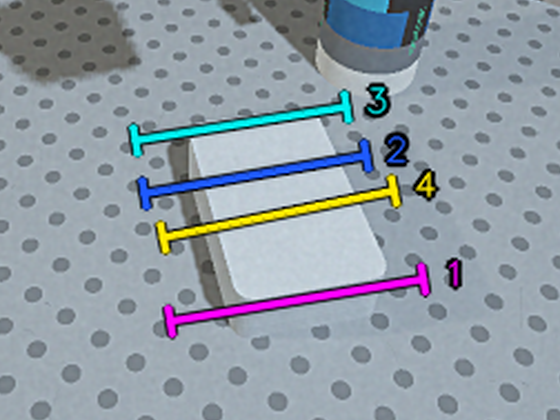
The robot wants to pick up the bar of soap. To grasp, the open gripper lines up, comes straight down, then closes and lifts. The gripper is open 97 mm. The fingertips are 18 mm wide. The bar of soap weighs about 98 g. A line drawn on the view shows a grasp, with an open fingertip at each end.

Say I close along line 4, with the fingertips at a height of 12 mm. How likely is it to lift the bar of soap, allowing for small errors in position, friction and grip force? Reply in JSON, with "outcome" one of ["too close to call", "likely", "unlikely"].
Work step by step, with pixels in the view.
Open fingertips: (163, 237) and (394, 190)
Way in: clear.
The fingers overlap it by 14 mm from their tips.
Width at the pads: 56 mm
Once gripped, the pads press on it head-on.
Weight: about 98 g
Center of mass: (277, 214), 1 mm horizontally from the middle of where it's gripped
The pads can hold that.
Answer: {"outcome": "likely"}
